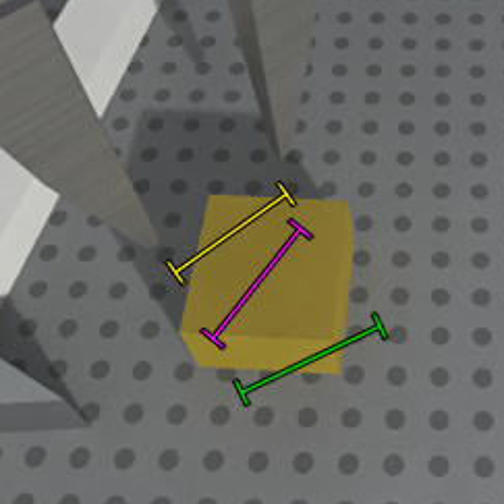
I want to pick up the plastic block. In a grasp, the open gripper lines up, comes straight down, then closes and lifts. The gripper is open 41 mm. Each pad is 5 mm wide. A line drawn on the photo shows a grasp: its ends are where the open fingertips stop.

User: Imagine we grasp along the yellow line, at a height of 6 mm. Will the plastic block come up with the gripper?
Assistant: No
